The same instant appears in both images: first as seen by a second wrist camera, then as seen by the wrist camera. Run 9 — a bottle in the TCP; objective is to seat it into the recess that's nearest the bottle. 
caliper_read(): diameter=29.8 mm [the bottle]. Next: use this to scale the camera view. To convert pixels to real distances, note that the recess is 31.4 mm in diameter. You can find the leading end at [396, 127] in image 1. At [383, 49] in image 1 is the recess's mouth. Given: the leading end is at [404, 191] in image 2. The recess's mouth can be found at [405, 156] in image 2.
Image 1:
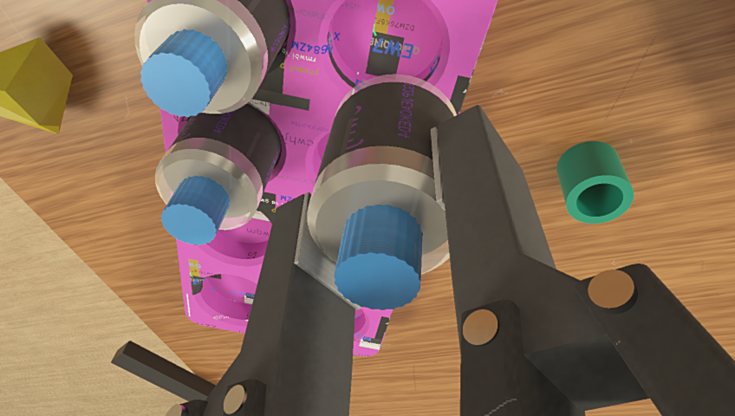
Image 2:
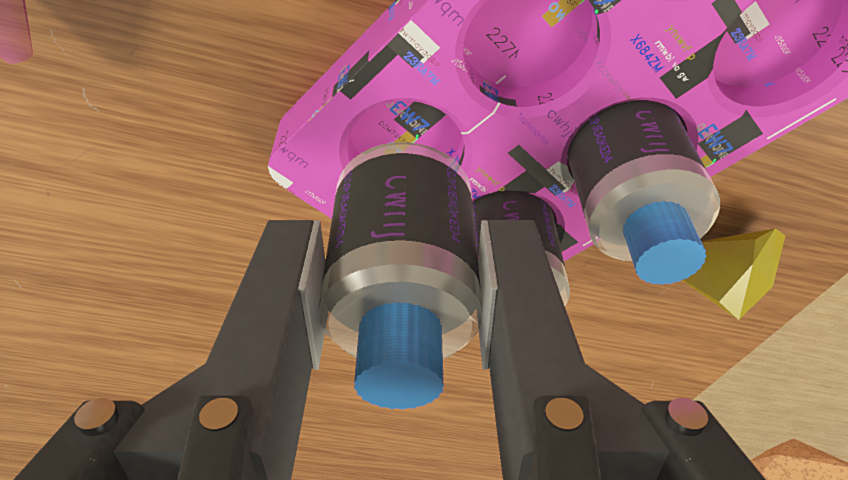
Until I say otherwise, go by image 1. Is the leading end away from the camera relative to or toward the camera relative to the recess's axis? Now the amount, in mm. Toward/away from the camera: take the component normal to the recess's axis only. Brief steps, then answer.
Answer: Image 1: leading end at [396, 127], recess at [383, 49]
Image 2: leading end at [404, 191], recess at [405, 156]
Let g be the gap along the axis, d the offset away from image 1's camera, and s the offset to the right in image 1
s ≈ 6.4 mm
In image 1 it looks 16.9 mm out along the axis: 0.41 g + 0.91 d - 0.05 s = 16.9
In image 2 it looks 7.8 mm out along the axis: 0.61 g - 0.61 d - 0.51 s = 7.8
Solving: g = 25.5 mm, d = 7.4 mm
So: away, 7.4 mm
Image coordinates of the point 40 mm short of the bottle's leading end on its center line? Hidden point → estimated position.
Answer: [381, 244]
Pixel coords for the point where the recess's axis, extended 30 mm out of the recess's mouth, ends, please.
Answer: [372, 106]
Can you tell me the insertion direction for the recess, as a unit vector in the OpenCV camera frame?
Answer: [0.11, -0.67, 0.74]
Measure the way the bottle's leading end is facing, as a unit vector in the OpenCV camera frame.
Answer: [0.11, -0.67, 0.74]
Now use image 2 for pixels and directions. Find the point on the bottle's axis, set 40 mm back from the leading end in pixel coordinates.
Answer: [400, 340]
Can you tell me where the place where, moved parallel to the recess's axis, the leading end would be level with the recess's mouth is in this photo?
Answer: [405, 125]
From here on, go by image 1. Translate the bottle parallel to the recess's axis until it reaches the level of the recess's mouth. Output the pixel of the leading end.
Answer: [402, 78]
